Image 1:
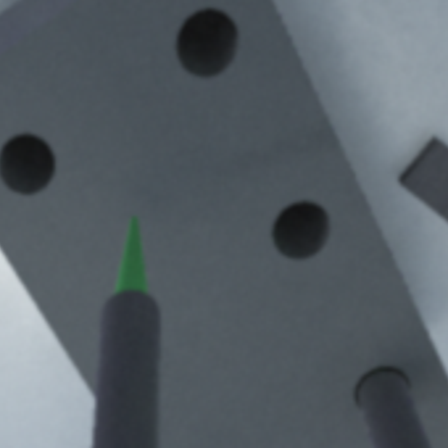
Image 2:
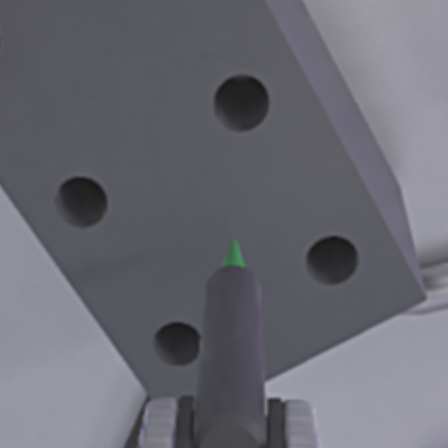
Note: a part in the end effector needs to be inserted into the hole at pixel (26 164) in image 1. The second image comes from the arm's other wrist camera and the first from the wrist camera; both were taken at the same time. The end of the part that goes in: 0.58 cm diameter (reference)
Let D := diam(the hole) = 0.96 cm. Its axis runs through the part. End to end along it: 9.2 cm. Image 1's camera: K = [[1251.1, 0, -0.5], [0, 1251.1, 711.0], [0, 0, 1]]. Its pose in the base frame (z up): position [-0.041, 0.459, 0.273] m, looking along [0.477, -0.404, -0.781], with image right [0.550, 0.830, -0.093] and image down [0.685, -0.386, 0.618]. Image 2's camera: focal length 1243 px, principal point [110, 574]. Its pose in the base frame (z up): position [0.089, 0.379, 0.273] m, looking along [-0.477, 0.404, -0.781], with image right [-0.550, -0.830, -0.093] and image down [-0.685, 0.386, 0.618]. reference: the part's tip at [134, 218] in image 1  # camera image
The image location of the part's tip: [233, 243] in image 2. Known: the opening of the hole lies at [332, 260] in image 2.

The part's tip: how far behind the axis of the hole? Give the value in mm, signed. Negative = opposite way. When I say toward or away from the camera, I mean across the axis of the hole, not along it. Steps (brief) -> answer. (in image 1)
Image 1: leading end at [134, 218], hole at [26, 164]
Image 2: leading end at [233, 243], hole at [332, 260]
Let g be the gap along the axis, d the offset away from image 1's camera, and s the offset to the right in image 1
s ≈ 18.7 mm
In image 1 it looks 2.8 mm out along the axis: 0.26 g + 0.95 d - 0.15 s = 2.8
In image 2 it looks -5.6 mm out along the axis: 0.41 g - 0.86 d - 0.29 s = -5.6
Solving: g = 7.6 mm, d = 3.8 mm
Answer: 3.8
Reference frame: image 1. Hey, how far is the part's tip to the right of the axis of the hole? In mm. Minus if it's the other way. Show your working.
Leading end at [134, 218], hole at [26, 164]
Gap along the axis ≈ 7.6 mm
Pushed straight in, it lands at [135, 204]
Its miss has a component of 113.2 px to the right
Scale that way ≈ 6.05 px/mm
Offset = 113.2 / 6.05 = 18.7 mm
Answer: 18.7
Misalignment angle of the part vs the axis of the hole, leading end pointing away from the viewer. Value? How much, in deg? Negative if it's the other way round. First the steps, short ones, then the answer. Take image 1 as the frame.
Leading end at [134, 218]
50 mm back along its center line: [127, 394]
If it were straight, that would be at [131, 338]
The difference has a component of 58.0 px away from the viewer
At about 7.27 px/mm, that's 58.0 / 7.27 = 8.0 mm
Its tail end leans asin(8.0 / 50) = 9° that way, so its leading end points toward the viewer
Answer: -9
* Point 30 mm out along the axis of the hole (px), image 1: [10, 221]
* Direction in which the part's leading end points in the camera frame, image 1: [0.09, -0.74, 0.67]
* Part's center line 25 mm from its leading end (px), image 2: [232, 283]
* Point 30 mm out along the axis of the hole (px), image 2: [340, 337]
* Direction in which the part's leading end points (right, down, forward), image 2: [0.09, -0.48, 0.87]
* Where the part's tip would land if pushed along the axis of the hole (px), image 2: [234, 226]
